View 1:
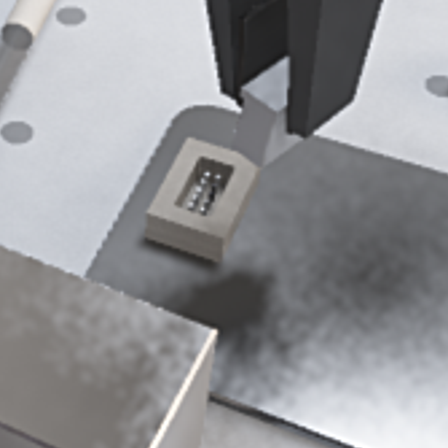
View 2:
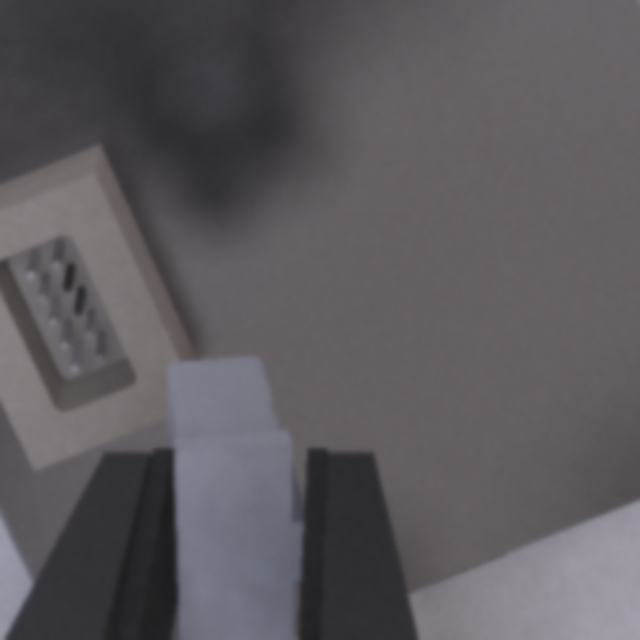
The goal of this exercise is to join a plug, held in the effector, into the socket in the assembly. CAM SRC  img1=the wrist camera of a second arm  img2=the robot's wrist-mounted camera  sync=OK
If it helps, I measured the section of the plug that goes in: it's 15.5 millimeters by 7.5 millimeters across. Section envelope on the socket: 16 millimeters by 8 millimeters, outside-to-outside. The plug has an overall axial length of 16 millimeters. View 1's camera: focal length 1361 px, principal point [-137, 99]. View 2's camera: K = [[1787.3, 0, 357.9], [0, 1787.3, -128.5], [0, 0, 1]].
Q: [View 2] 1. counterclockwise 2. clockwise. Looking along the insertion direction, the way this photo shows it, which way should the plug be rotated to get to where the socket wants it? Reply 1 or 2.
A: 1
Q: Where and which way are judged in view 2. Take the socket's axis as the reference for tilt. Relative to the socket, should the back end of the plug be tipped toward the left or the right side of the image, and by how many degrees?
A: Toward the left side, 5 degrees
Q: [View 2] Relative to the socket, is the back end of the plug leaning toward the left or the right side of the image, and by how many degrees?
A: Toward the right side, 5 degrees
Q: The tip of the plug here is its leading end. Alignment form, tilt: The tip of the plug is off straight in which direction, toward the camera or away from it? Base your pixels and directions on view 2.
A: The tip is off straight by 2° away from the camera.
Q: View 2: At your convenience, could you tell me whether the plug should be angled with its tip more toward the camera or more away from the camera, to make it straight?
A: Toward
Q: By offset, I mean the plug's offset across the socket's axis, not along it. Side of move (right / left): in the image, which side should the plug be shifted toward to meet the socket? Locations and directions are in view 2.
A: Left
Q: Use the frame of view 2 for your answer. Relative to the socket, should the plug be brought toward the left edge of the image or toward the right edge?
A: It should be brought toward the left edge.
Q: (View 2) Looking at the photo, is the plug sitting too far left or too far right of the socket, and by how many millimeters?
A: Too far right, 13.7 mm
